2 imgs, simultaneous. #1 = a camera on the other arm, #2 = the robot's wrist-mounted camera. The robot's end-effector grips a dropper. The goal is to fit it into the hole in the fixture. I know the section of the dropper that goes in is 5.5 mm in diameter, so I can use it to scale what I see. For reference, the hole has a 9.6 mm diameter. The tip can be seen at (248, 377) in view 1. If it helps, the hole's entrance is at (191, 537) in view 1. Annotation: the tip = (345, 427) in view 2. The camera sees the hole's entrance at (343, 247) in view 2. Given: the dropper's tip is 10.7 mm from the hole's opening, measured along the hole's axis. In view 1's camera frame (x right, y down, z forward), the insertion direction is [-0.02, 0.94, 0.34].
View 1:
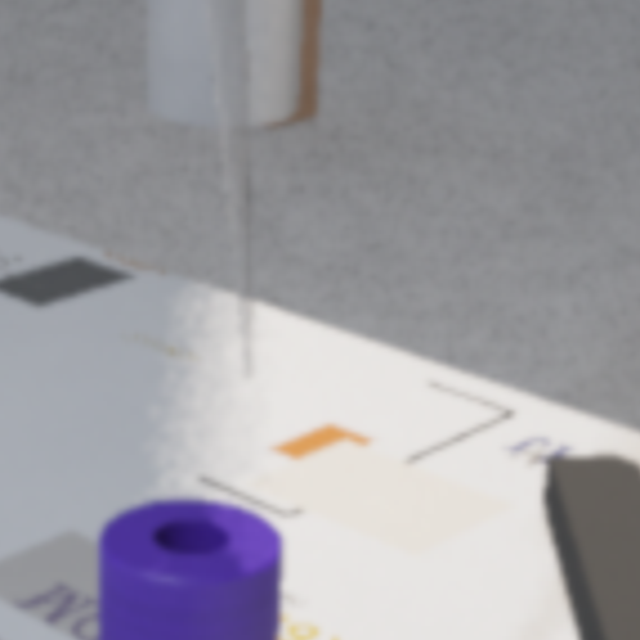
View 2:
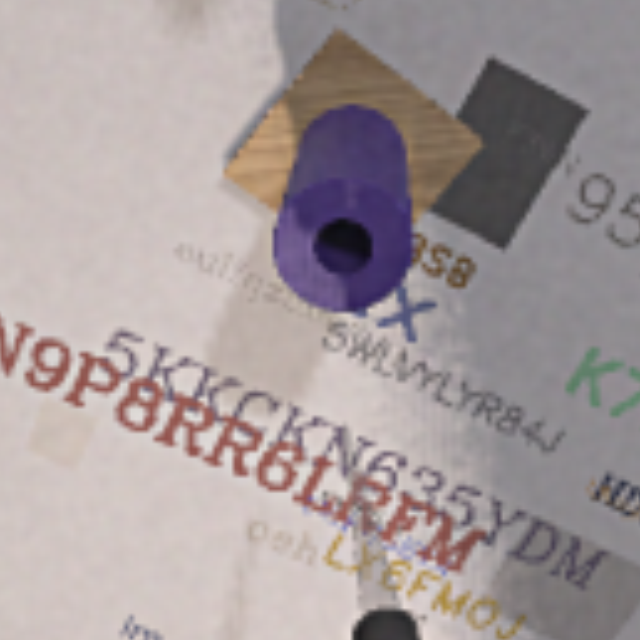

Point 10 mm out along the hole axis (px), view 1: (193, 462)
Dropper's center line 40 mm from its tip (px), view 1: (230, 76)
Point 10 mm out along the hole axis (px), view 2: (341, 265)
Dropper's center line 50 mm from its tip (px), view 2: (381, 616)
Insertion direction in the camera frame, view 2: [-0.03, -0.56, 0.83]
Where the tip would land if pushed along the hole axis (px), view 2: (347, 400)
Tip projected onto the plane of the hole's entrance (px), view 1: (246, 451)
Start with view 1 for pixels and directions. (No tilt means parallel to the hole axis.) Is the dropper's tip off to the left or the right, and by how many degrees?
The right, 5°
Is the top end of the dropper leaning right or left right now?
Left
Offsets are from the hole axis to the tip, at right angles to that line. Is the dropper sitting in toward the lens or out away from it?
out
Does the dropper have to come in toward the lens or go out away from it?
in
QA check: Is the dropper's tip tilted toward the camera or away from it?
The tip is tilted 6° toward the camera.
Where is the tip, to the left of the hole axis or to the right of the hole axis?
Right
